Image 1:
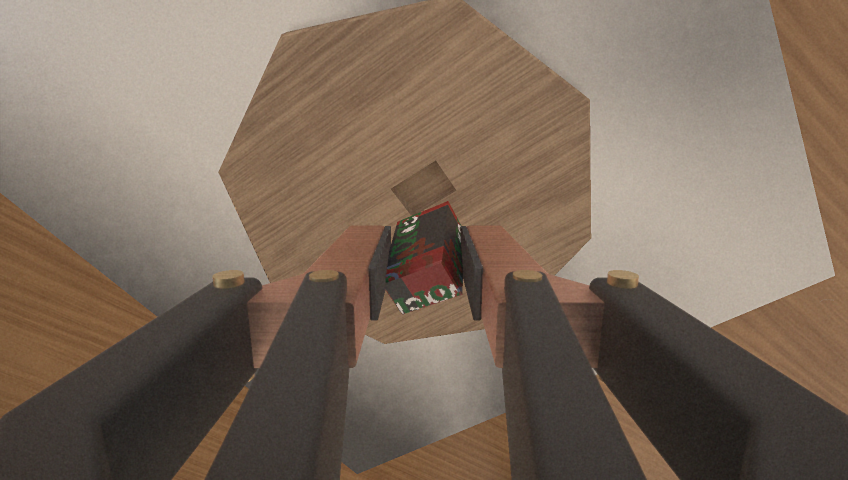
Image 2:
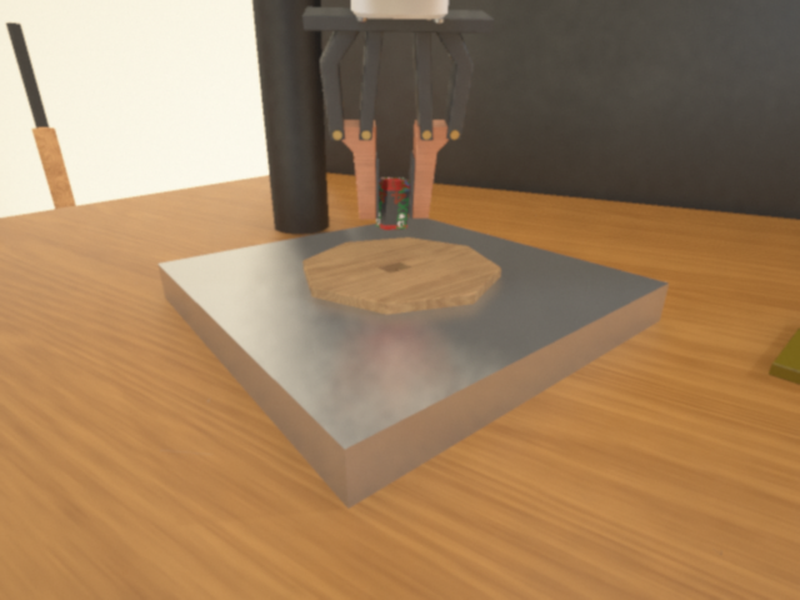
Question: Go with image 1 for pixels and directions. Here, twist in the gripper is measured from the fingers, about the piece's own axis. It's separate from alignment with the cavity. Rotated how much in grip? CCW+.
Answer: +27°
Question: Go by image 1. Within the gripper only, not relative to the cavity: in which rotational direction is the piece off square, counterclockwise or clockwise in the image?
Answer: Counterclockwise
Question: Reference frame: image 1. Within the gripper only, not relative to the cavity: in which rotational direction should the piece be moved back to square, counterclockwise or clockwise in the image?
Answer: Clockwise
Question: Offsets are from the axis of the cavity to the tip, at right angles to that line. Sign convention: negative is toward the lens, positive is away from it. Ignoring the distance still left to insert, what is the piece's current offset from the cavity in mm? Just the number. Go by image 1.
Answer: -1
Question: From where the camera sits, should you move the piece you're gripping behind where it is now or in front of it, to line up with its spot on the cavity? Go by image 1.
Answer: Behind
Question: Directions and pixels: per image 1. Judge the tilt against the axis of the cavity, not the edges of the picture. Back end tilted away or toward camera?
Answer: away
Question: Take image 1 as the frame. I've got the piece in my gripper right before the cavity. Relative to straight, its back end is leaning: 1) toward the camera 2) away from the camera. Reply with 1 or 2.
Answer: 2
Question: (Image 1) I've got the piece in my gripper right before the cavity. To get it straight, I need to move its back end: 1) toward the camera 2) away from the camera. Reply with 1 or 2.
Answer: 1
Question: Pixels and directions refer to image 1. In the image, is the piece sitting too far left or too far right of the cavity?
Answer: Right
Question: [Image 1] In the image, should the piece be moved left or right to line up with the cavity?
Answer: Left
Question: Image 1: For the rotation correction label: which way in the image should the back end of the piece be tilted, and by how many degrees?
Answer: Right, 5°
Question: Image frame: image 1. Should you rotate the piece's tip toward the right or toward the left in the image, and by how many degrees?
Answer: Toward the left, 5°
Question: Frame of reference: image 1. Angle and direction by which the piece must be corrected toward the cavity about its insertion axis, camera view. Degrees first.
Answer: 7° counterclockwise
